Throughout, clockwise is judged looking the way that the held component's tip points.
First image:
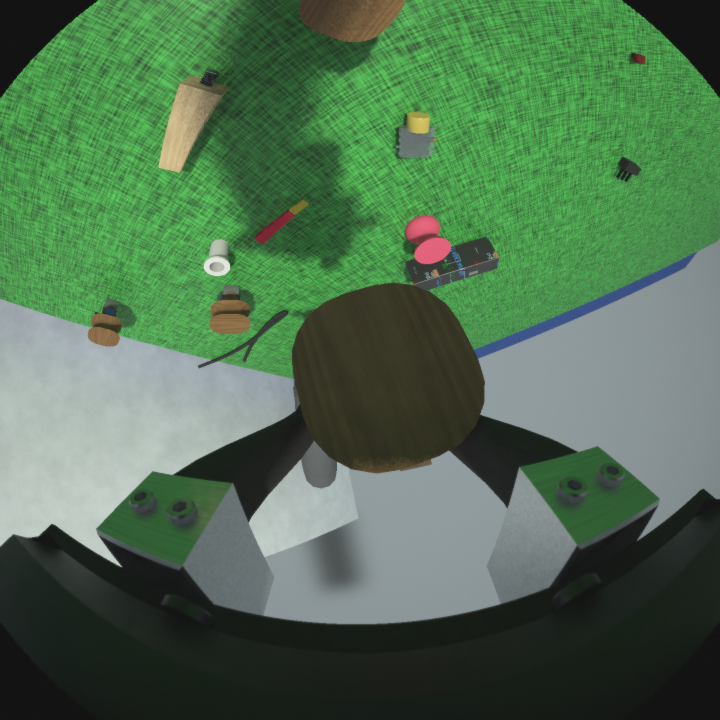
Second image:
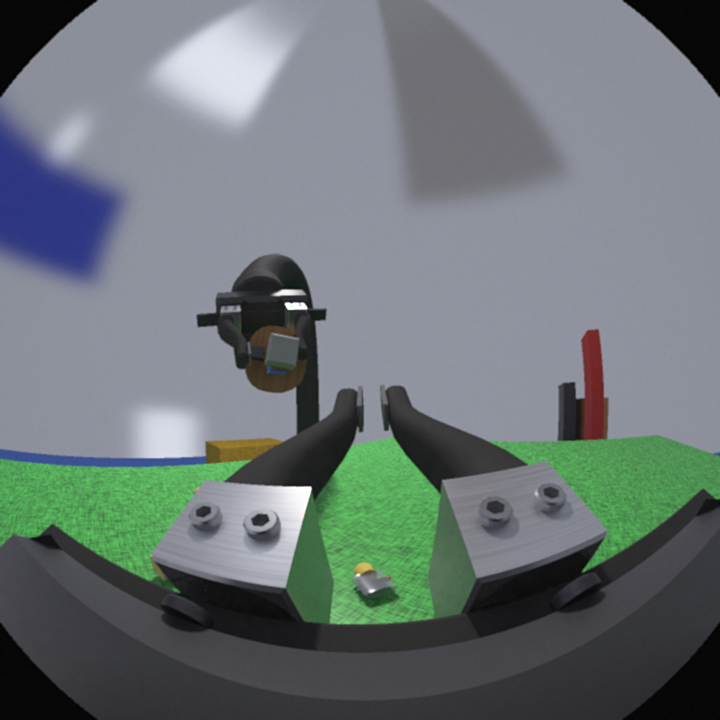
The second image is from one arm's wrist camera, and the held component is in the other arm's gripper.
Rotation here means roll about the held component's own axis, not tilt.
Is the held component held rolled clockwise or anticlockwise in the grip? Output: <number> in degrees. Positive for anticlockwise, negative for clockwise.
14.6
